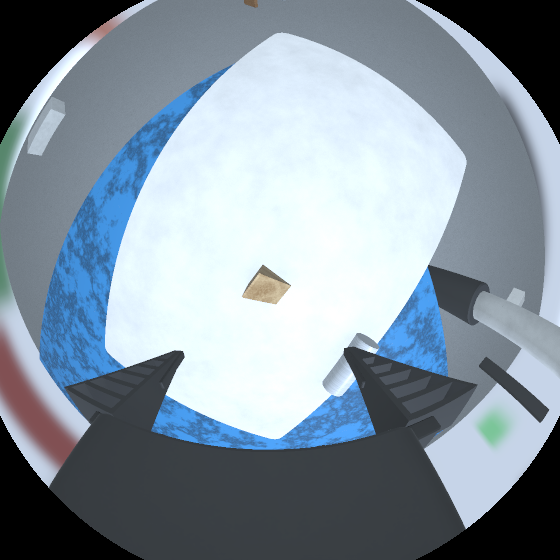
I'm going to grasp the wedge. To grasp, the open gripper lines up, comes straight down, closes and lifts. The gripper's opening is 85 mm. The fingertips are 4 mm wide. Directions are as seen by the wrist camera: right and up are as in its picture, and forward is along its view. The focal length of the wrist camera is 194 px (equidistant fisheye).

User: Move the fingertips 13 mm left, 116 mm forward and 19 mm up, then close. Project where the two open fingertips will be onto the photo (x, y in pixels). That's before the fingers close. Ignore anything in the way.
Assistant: [221, 298] and [298, 296]

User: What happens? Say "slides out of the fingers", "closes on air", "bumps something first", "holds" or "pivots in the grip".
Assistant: slides out of the fingers
